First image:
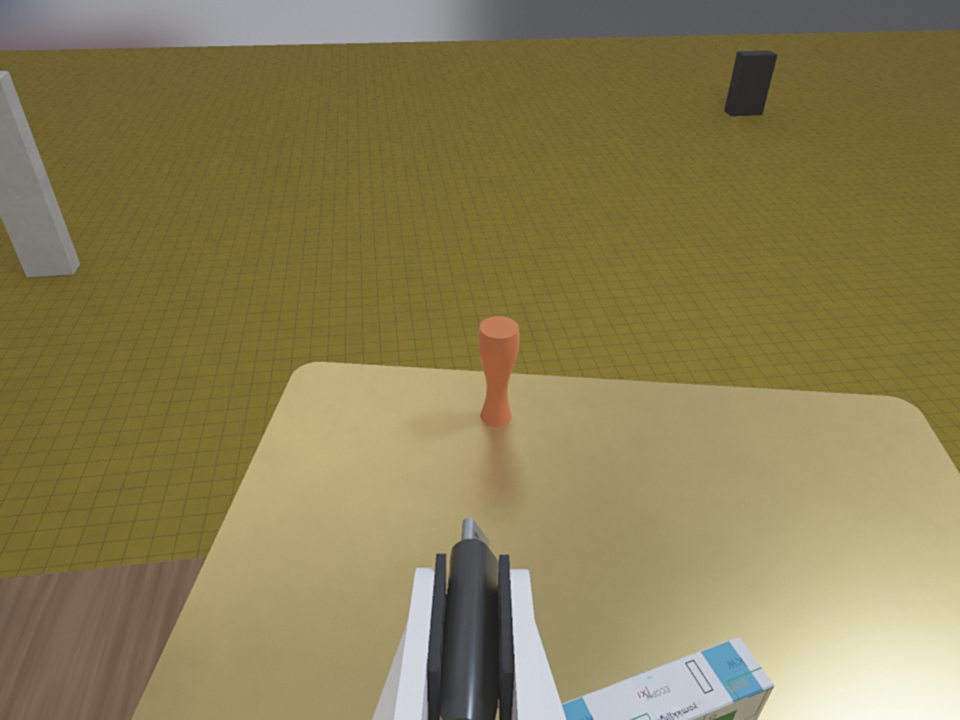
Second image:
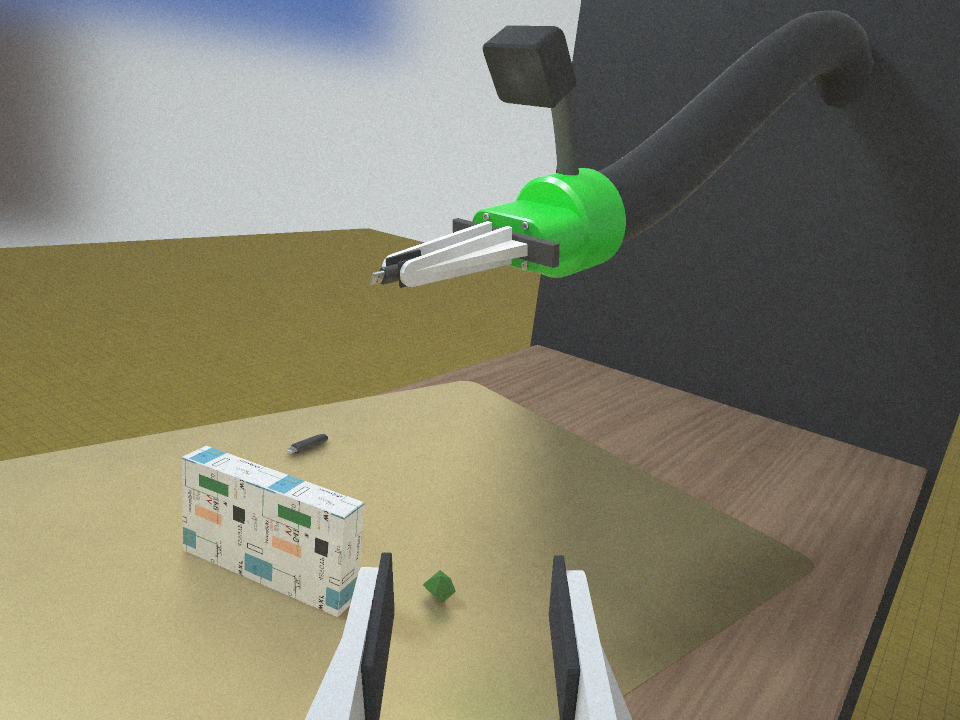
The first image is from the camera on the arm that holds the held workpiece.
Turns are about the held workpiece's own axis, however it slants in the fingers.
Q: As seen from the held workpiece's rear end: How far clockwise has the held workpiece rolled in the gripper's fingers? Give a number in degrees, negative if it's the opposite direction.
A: -30.8

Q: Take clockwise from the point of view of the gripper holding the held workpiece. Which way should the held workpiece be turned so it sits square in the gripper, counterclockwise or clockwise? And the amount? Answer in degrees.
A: clockwise, 30.8°

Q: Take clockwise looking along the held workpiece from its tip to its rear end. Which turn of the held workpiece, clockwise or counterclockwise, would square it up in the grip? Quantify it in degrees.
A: counterclockwise, 30.8°

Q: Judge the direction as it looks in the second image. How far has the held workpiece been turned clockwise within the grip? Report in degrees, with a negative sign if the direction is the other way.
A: 30.8
